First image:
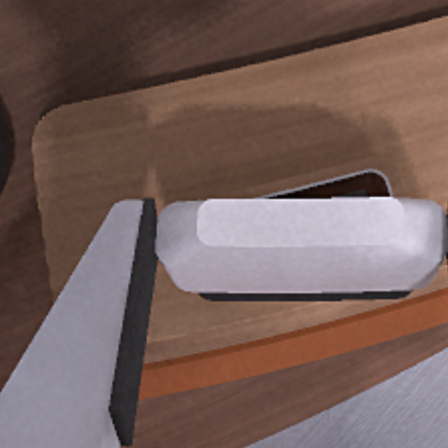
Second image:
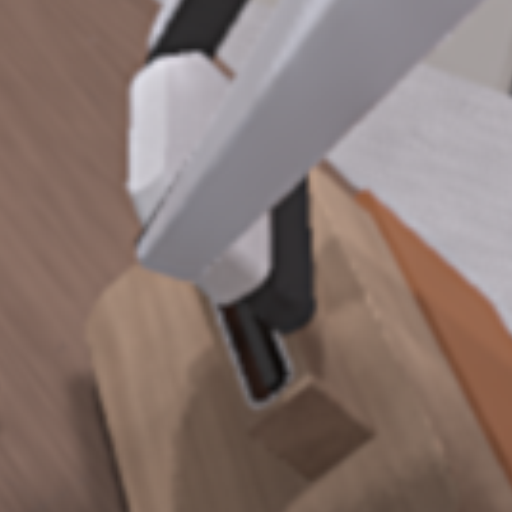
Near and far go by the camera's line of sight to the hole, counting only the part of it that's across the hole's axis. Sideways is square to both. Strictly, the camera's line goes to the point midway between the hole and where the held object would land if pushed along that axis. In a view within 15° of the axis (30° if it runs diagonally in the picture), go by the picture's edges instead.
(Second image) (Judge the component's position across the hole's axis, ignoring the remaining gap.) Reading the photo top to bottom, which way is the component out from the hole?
Toward the top
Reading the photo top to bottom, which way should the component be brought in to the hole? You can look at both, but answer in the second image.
Toward the bottom
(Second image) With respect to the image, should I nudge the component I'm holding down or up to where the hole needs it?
down
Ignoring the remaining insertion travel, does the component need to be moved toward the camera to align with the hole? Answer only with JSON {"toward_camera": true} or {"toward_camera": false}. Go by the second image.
{"toward_camera": false}
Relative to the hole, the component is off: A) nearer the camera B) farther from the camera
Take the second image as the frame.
A
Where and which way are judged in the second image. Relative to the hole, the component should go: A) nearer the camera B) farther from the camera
B
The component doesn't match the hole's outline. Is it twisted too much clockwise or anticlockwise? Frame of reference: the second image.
clockwise
